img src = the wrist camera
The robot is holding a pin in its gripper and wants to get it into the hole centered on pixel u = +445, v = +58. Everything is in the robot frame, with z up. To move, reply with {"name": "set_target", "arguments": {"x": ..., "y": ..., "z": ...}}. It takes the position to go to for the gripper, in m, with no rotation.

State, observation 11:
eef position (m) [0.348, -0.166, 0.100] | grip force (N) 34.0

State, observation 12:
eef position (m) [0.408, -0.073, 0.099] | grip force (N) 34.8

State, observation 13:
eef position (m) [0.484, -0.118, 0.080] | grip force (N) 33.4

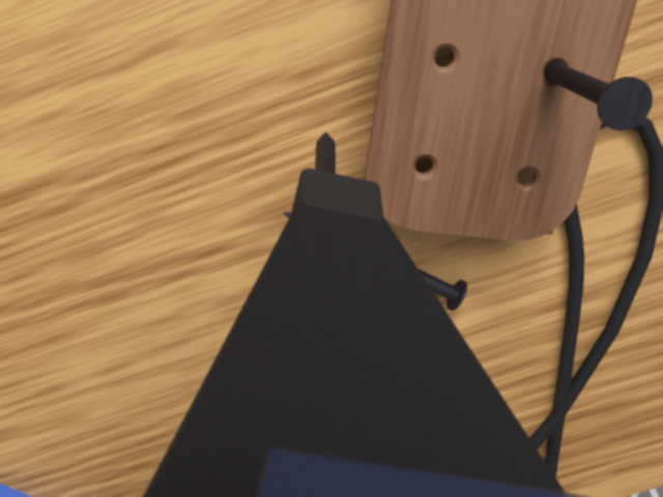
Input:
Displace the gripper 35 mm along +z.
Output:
{"name": "set_target", "arguments": {"x": 0.484, "y": -0.118, "z": 0.115}}
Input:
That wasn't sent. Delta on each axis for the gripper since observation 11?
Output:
[0.136, 0.048, -0.020]
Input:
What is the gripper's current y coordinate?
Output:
-0.118 m
